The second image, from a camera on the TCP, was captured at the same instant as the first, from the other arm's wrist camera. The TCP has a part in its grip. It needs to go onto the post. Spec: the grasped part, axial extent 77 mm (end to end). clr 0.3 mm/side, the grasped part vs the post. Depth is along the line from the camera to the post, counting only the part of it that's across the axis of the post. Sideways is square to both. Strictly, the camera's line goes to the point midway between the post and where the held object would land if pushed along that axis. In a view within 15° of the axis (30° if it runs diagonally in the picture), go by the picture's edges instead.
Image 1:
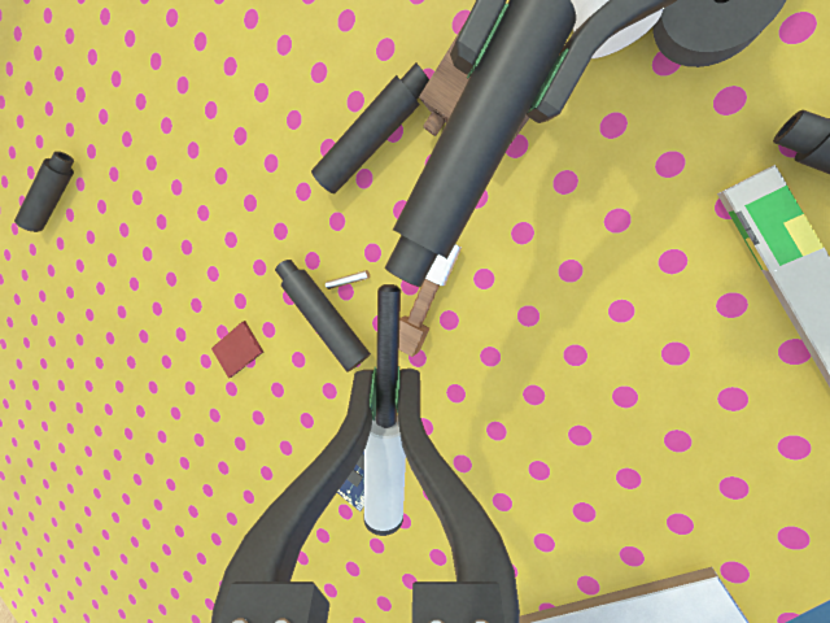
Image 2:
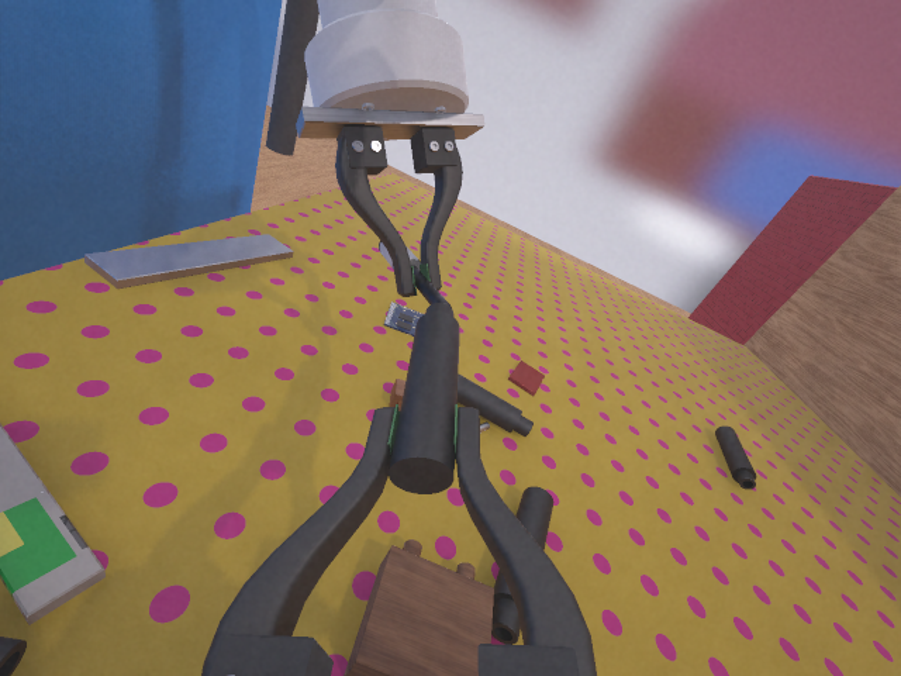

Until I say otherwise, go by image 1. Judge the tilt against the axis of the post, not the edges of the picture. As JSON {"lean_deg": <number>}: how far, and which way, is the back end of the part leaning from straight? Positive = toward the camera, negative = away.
{"lean_deg": -5}
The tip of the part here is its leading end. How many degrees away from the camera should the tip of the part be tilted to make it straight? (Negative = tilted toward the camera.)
5°
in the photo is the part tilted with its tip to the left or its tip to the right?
left
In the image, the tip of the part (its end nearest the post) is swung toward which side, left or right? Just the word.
left
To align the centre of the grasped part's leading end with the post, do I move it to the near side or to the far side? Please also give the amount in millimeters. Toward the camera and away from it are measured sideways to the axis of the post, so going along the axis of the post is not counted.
Far side, 0.8 mm
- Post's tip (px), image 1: (389, 285)
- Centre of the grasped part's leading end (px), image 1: (402, 277)
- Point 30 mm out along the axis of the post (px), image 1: (392, 177)
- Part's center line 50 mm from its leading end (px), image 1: (489, 113)
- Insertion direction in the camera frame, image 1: [-0.05, 0.95, 0.30]
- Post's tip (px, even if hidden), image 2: (445, 310)
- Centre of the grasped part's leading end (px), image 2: (439, 314)
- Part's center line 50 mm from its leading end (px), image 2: (429, 401)
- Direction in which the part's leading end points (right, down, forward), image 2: [0.04, -0.62, 0.78]
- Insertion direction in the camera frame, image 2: [-0.39, -0.51, 0.77]
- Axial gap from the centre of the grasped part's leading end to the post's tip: 2.7 mm
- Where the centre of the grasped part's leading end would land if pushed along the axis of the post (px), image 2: (437, 311)
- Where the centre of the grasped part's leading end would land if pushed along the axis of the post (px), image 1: (402, 286)
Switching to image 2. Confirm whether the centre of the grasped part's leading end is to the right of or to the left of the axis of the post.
Left
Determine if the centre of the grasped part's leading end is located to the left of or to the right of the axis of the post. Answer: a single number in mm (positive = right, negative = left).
-2.7
